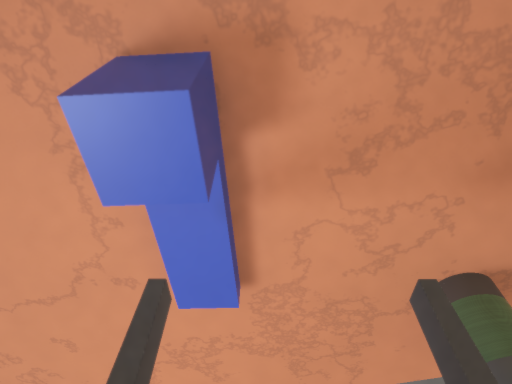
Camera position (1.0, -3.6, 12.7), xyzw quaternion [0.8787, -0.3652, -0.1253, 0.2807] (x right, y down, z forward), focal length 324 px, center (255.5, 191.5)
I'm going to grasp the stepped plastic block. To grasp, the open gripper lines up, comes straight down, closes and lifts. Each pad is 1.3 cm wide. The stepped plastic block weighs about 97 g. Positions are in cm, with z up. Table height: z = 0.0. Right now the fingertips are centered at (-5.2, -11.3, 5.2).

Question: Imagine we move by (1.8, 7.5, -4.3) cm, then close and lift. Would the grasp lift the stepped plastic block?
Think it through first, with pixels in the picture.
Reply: Open fingertips: (55, 74) and (304, 71)
Their height above the table: 0.9 cm
Way in: clear.
The fingers overlap it by 3.4 cm from their tips.
Width at the pads: 3.5 cm
Once gripped, the pads press on it head-on.
Weight: about 97 g
Center of mass: (180, 188), 4.8 cm horizontally from the middle of where it's gripped
The pads can hold that.
Answer: Yes
